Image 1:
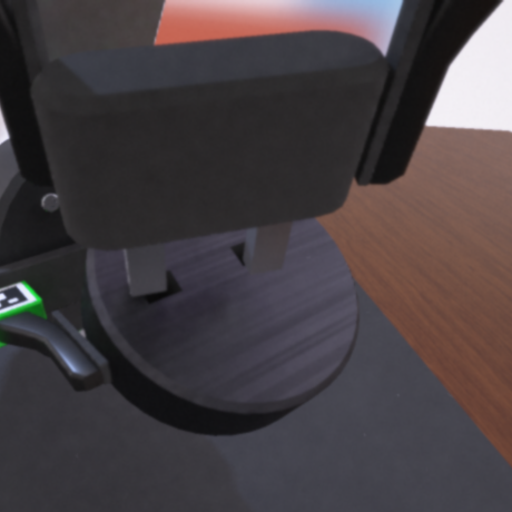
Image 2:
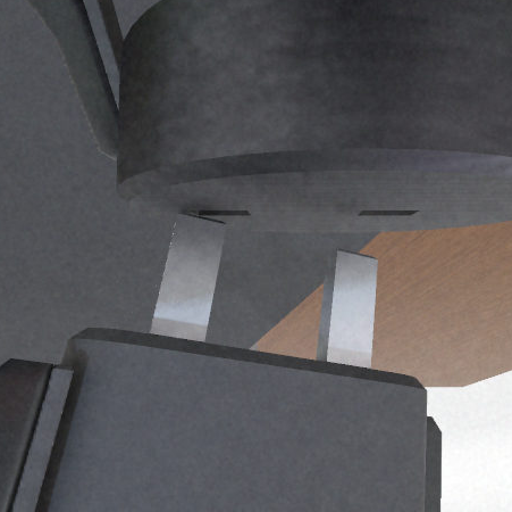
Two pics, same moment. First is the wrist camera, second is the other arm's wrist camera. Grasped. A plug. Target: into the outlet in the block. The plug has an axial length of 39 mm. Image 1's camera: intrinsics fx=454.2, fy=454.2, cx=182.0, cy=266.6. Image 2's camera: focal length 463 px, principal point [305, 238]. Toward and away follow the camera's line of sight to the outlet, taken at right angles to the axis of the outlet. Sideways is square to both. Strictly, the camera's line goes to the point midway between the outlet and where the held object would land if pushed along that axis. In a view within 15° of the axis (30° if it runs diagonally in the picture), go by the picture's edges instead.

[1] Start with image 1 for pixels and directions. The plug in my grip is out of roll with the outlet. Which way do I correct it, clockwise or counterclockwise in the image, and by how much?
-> Counterclockwise, by 19°.
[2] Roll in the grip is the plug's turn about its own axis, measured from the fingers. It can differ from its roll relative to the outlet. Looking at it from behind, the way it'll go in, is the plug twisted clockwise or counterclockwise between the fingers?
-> counterclockwise
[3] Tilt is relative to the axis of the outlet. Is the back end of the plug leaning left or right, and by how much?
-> Left, 17°
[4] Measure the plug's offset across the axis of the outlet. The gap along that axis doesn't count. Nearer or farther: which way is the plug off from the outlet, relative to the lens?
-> Nearer
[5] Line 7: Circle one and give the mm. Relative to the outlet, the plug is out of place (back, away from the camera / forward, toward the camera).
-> Forward, toward the camera, 4.4 mm
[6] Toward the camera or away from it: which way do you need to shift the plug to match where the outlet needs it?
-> Away
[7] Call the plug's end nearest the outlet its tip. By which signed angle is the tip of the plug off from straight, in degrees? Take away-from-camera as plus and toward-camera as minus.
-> -3°
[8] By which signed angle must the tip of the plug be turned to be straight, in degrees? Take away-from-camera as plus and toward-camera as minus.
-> +3°
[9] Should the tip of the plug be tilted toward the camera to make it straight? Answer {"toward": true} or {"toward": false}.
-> {"toward": false}
